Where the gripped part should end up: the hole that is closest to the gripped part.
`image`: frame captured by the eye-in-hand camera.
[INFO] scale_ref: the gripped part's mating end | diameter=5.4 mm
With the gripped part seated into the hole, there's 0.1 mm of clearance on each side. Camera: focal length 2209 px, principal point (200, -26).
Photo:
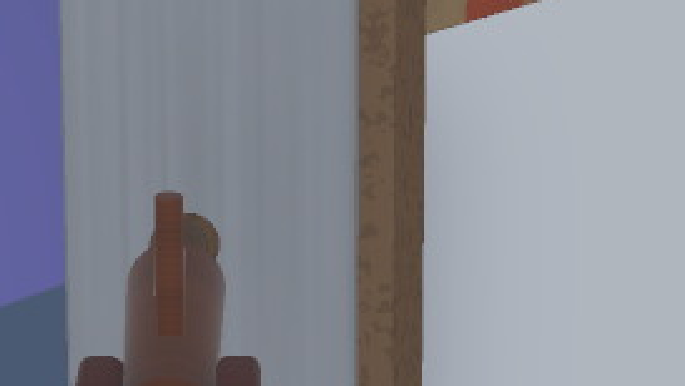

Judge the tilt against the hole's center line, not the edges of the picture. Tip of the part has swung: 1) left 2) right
1
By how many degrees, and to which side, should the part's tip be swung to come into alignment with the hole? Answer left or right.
12 degrees, right
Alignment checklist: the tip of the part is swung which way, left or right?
left
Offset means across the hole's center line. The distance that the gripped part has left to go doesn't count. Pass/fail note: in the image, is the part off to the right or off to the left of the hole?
Off to the right
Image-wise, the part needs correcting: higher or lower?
Lower
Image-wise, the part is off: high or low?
High
